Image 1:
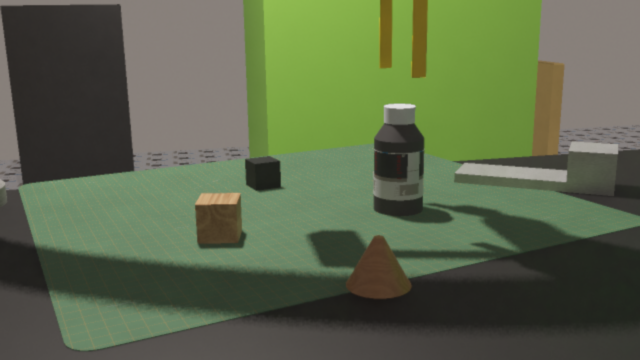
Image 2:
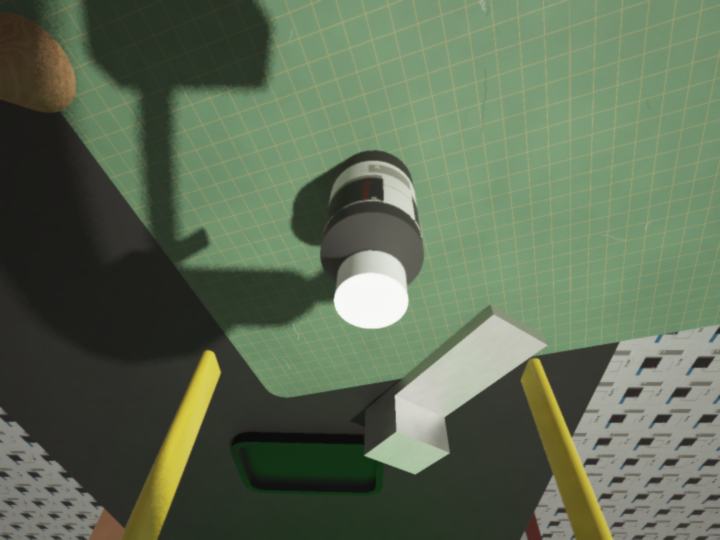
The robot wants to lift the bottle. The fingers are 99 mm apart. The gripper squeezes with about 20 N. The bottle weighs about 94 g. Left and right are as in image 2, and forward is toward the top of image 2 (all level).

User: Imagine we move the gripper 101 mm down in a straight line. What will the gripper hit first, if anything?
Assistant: Nothing
